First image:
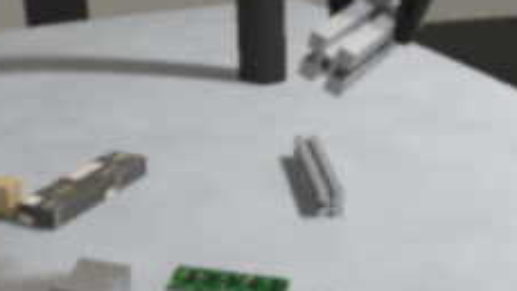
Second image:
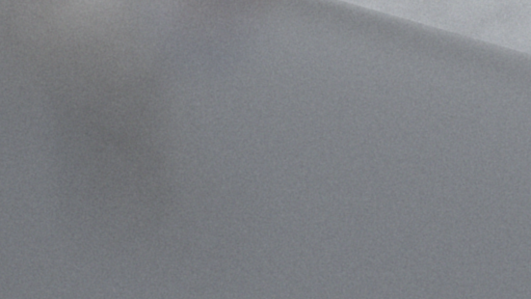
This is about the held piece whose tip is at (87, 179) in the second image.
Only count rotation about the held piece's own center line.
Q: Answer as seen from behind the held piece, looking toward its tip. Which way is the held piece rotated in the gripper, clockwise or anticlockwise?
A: anticlockwise
